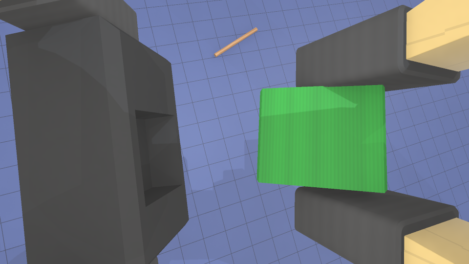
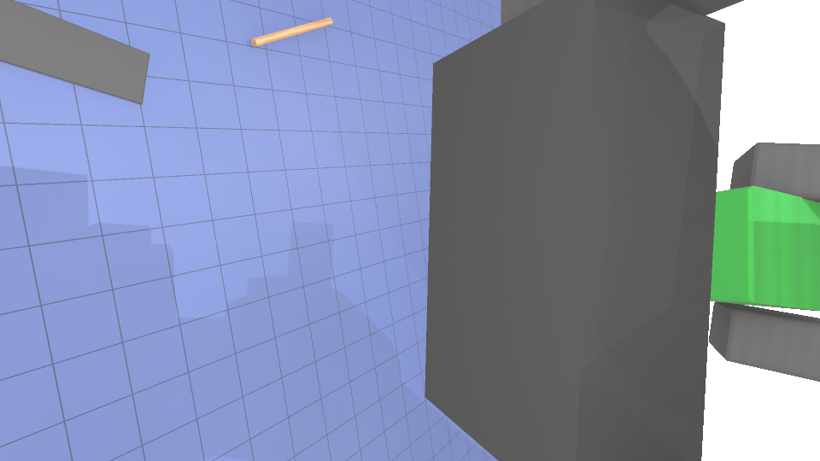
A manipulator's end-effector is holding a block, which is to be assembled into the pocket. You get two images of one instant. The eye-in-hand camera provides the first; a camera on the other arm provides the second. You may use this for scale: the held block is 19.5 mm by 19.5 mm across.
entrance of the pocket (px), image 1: [162, 153]
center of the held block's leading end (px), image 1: [266, 138]
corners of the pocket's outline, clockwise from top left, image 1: [134, 109], [174, 115], [182, 184], [145, 207]
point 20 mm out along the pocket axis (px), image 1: [240, 144]
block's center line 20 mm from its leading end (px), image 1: [356, 140]
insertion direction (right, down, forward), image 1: [-0.98, 0.12, 0.15]
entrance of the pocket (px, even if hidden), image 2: [613, 254]
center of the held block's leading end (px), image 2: [695, 245]
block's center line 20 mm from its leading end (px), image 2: [768, 257]
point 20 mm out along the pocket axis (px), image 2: [690, 250]
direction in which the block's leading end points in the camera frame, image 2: [-0.94, -0.14, -0.31]
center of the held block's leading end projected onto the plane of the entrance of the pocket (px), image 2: [599, 249]
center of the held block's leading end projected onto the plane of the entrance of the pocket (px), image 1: [166, 150]
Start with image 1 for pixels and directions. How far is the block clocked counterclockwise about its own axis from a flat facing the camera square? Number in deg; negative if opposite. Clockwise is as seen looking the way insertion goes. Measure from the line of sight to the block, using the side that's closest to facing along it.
-4.7
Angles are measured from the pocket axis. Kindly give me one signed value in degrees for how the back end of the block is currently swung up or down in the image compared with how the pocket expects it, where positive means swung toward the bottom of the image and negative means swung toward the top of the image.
+8.0°
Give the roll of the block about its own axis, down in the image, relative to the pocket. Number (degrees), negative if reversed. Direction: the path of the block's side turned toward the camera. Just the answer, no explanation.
-7.7
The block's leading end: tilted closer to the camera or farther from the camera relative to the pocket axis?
farther
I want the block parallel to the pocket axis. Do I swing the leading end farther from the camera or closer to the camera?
closer
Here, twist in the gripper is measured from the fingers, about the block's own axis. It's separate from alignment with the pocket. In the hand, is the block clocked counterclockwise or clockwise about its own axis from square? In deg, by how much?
clockwise, 7.7°
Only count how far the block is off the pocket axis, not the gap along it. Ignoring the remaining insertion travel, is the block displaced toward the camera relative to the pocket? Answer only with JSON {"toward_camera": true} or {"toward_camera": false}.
{"toward_camera": false}
